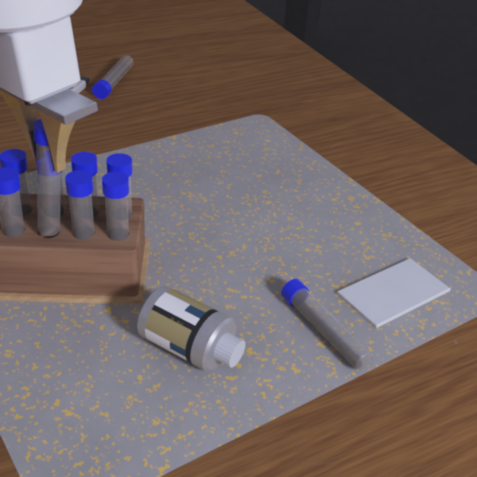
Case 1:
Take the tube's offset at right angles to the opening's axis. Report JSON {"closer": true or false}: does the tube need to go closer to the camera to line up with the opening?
{"closer": false}

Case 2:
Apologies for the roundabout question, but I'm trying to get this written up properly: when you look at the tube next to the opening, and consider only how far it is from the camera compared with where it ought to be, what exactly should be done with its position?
Move it farther from the camera

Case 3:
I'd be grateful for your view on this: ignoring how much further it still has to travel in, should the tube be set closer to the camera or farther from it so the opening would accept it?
farther

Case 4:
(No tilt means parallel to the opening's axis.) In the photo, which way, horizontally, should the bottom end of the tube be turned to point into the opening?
Right
